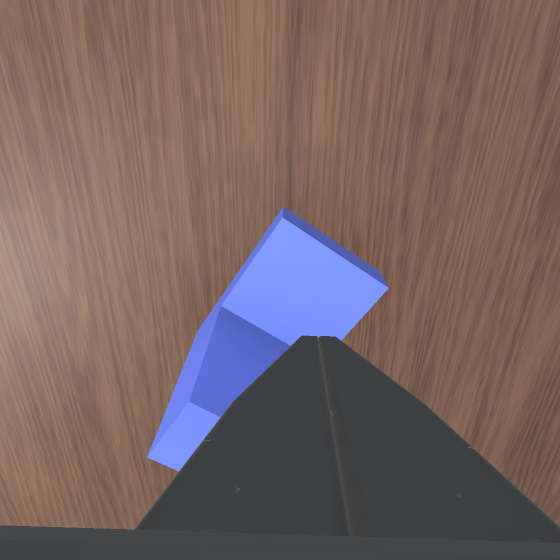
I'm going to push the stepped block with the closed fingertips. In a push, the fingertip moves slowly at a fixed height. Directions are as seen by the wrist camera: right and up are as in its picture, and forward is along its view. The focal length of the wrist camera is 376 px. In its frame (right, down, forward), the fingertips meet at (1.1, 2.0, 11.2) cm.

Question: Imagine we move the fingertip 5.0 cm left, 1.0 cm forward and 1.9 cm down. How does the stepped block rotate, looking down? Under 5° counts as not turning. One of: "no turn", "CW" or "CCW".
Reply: CCW

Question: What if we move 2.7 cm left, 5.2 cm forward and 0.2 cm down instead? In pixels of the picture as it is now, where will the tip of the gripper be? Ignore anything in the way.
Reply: (243, 330)

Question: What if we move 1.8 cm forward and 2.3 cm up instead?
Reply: (313, 271)

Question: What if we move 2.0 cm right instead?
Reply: (384, 346)

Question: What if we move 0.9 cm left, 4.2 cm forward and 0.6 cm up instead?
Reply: (286, 314)

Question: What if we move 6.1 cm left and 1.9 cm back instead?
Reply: (81, 359)

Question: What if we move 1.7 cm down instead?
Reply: (317, 402)

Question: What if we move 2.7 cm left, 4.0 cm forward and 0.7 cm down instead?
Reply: (240, 347)

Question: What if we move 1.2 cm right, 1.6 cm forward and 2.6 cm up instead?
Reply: (347, 261)
